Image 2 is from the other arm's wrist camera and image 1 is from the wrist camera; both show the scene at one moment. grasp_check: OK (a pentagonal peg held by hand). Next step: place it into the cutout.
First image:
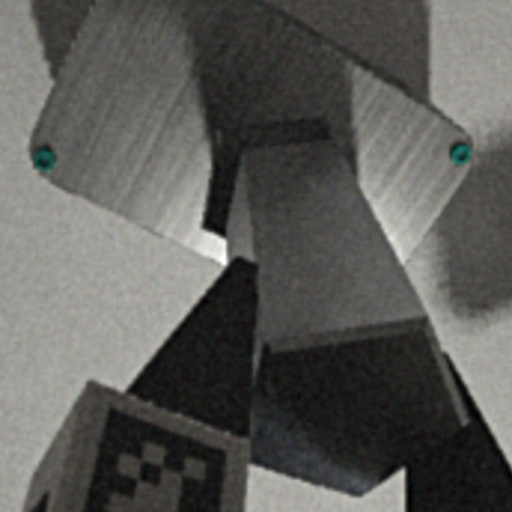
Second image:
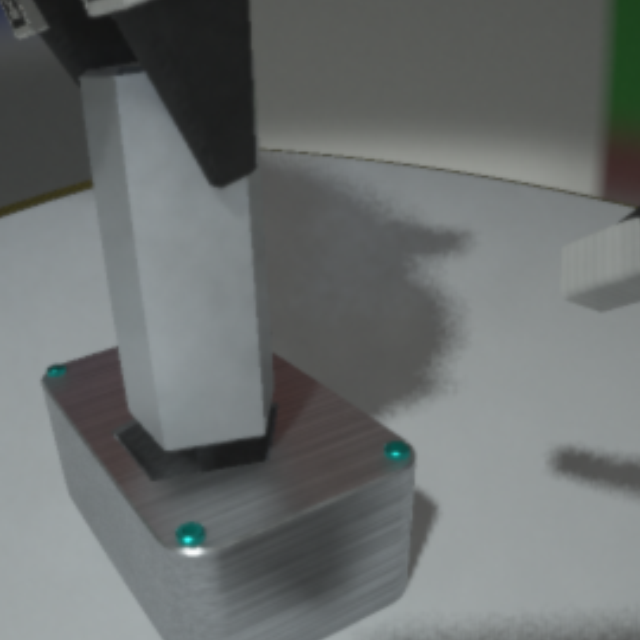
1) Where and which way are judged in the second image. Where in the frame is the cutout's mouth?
(199, 430)
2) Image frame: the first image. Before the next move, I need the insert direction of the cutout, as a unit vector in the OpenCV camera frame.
[-0.17, -0.43, 0.89]
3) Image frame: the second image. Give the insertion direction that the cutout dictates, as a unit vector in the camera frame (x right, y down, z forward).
[0.05, 0.81, 0.59]
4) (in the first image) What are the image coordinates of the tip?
(293, 201)
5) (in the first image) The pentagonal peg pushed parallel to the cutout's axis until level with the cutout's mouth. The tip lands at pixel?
(291, 193)
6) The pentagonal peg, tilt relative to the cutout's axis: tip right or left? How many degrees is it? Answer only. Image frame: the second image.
0.0°
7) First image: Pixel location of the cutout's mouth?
(280, 191)
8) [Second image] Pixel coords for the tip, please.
(206, 414)
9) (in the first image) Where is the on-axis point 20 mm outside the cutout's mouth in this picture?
(288, 227)
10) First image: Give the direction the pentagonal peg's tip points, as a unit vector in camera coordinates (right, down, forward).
[-0.17, -0.43, 0.89]
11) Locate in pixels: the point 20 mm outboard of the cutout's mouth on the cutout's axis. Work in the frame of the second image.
(189, 349)
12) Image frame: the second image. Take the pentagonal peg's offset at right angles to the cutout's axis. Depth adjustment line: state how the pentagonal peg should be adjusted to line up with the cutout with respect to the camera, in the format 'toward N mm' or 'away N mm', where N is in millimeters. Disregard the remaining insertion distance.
away 2 mm
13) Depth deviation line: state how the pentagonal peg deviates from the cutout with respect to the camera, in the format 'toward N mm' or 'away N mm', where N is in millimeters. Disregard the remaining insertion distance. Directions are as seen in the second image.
toward 2 mm
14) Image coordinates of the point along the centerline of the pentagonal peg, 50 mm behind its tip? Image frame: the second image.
(181, 187)
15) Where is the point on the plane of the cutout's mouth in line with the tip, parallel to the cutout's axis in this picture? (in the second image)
(208, 433)
